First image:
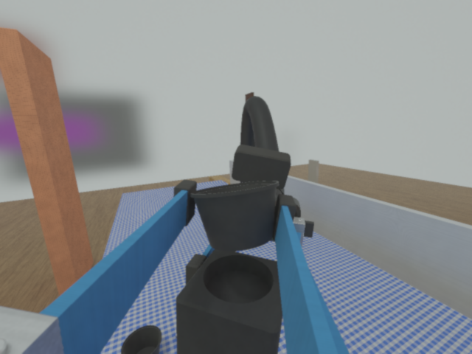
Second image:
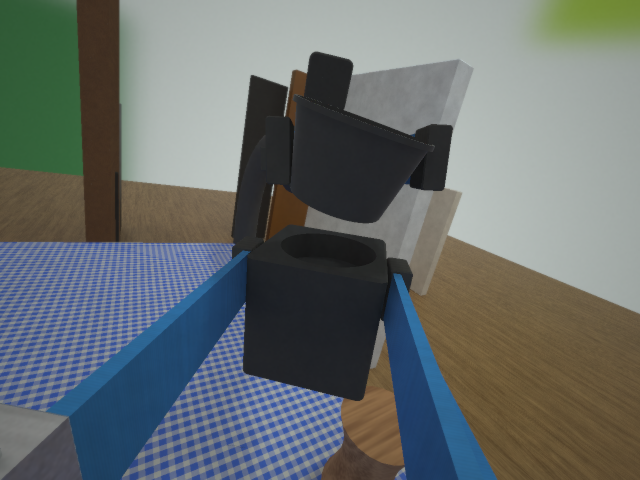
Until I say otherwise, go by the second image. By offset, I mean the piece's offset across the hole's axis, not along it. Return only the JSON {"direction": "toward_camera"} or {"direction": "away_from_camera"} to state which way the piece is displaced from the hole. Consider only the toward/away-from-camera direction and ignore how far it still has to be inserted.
{"direction": "toward_camera"}

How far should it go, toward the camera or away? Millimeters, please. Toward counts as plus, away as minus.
-4.9 mm

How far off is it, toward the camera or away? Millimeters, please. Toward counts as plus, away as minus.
+4.9 mm

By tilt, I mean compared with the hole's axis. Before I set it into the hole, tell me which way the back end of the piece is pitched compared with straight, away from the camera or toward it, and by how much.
Toward the camera by 8.5°

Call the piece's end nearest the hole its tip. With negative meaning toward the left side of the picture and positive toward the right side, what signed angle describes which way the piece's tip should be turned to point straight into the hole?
+11.9°

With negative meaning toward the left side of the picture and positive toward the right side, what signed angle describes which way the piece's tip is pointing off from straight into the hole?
-11.9°
